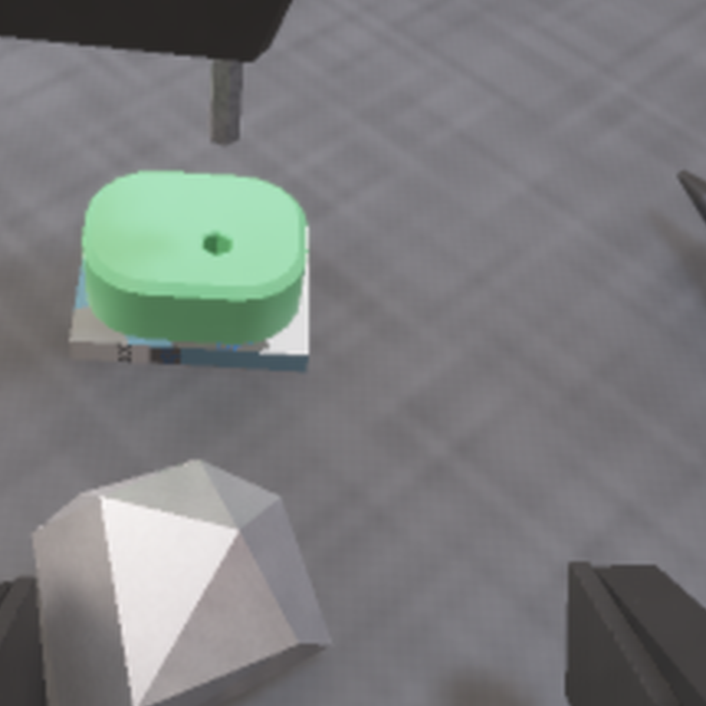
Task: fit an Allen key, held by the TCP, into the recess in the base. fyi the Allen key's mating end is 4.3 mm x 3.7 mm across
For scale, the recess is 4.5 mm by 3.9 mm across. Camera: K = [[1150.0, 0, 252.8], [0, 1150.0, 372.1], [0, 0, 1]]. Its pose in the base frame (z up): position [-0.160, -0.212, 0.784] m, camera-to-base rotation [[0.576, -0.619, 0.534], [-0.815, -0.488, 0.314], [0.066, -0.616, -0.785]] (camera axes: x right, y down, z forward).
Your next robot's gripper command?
Tilt the Allen key's top 3° towards the camera, pivoting on its tip. Turn it 11° clockwise, as seen from its top. Then slide it straight in.

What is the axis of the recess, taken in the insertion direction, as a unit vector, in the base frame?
[0.00, 0.00, -1.00]

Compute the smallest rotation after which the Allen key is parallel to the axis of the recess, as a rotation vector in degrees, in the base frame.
[2, -2, 0]

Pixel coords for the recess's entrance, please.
(217, 242)

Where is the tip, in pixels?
(223, 137)

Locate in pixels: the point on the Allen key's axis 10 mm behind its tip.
(226, 72)

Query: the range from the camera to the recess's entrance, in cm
16.8 cm

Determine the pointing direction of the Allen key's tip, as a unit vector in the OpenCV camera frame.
[-0.06, 0.66, 0.75]

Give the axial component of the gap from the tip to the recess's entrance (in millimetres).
20 mm

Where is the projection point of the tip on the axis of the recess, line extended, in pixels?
(223, 137)

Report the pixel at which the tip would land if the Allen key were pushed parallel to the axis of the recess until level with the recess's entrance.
(217, 242)

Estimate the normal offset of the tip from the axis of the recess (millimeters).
0 mm
